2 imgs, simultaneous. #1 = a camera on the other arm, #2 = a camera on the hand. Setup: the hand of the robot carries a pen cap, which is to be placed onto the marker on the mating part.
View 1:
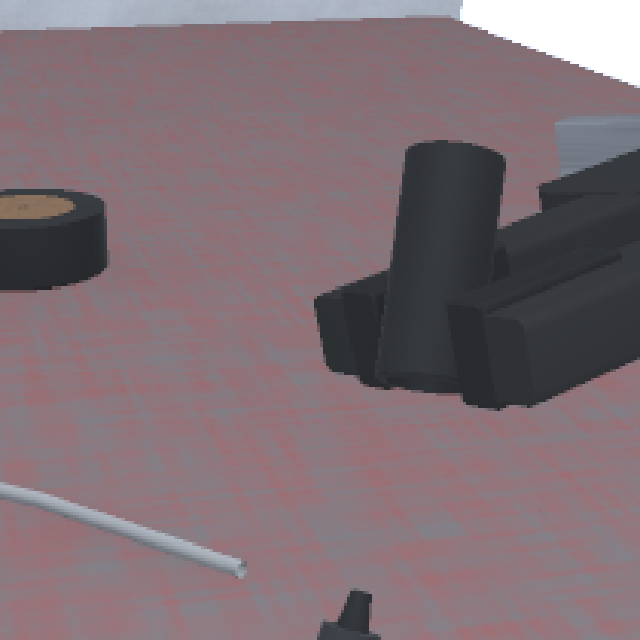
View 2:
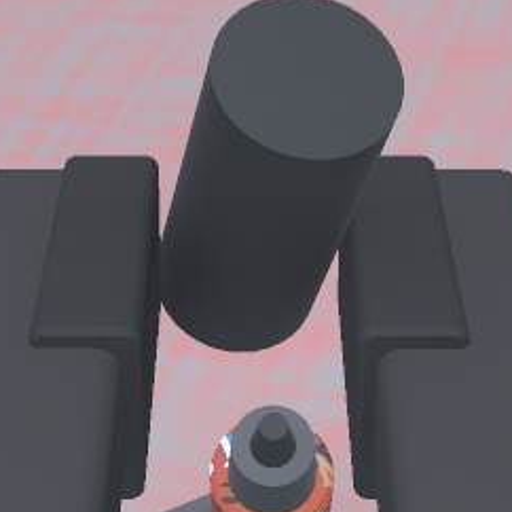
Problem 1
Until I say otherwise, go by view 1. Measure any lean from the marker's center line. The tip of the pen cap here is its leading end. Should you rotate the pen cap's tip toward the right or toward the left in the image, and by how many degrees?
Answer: Toward the left, 7°
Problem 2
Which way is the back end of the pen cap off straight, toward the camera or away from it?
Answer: Away from the camera, by 6°.
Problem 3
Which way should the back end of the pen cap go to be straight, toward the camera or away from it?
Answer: Toward the camera, by 6°.
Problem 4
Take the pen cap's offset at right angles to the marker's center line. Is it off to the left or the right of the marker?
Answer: right
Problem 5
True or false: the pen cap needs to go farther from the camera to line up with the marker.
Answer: True
